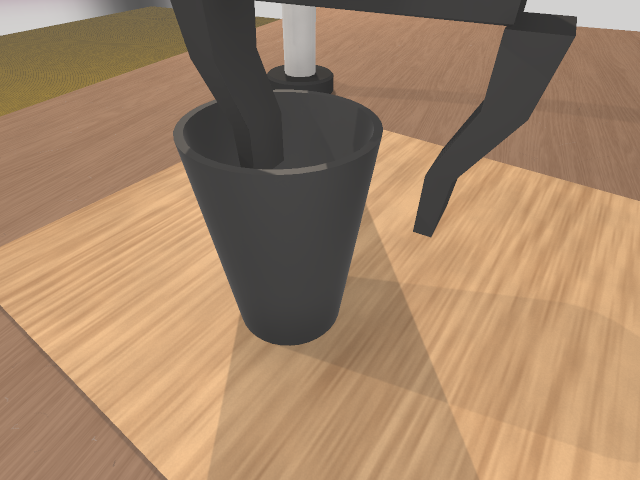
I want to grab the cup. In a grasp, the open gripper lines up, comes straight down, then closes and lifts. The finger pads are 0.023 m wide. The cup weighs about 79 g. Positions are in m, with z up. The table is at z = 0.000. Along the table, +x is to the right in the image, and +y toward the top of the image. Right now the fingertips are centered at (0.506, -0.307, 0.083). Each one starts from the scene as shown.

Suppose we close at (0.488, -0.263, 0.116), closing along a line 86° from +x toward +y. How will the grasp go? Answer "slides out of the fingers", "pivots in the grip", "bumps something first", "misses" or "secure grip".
misses

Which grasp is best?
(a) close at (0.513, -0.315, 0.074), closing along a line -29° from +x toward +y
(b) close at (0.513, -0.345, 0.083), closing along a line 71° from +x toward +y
(a)

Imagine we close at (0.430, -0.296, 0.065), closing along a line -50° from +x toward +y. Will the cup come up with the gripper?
No.

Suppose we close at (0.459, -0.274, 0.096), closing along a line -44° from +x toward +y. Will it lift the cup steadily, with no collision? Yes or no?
Yes

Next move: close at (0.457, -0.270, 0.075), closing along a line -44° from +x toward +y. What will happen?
It's held firmly, and lifts cleanly.

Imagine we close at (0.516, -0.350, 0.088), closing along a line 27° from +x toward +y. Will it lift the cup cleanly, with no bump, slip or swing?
No.
